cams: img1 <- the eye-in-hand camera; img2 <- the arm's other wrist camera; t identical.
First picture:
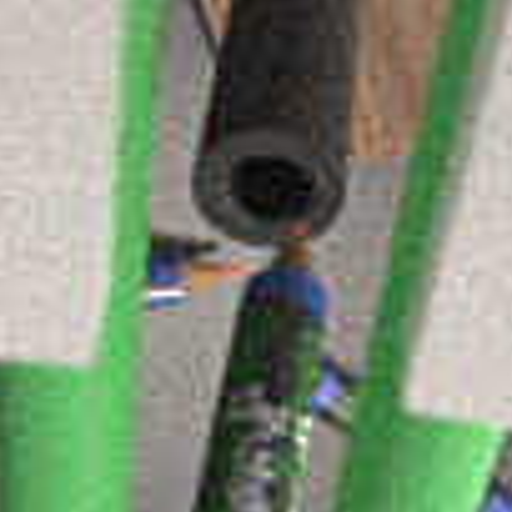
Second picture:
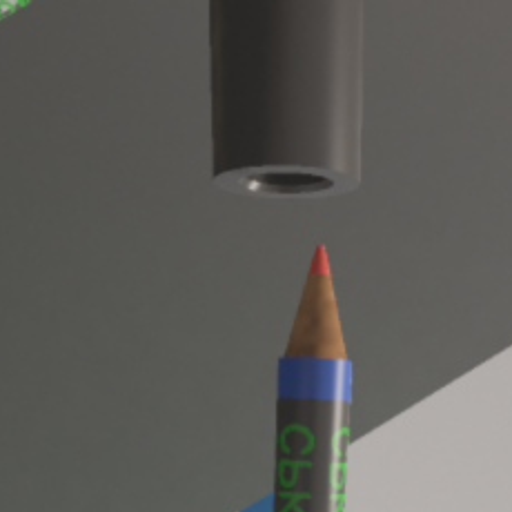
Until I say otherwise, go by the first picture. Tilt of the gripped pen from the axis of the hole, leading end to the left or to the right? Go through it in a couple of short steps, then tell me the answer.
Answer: Leading end at (299, 228)
30 mm back along its center line: (262, 414)
If it were straight, that would be at (275, 416)
The difference has a component of 13.5 px to the left
At about 10.53 px/mm, that's 13.5 / 10.53 = 1.3 mm
Its rear end leans asin(1.3 / 30) = 2° that way, so its leading end points to the right
Final answer: Right
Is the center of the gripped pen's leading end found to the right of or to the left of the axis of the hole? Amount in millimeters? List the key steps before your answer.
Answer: Leading end at (299, 228), hole at (267, 191)
Gap along the axis ≈ 6.6 mm
Pushed straight in, it lands at (303, 193)
Its miss has a component of 36.0 px to the right
Scale that way ≈ 9.17 px/mm
Offset = 36.0 / 9.17 = 3.9 mm
Final answer: Right, 3.9 mm
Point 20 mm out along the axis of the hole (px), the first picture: (250, 304)
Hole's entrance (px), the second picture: (286, 183)
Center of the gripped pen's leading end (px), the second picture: (320, 246)
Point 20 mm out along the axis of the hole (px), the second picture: (287, 369)
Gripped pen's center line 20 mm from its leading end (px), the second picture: (312, 426)
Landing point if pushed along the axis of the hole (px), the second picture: (320, 182)
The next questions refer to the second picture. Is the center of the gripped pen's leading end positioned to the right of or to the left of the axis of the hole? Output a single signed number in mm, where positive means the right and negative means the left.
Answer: 3.9
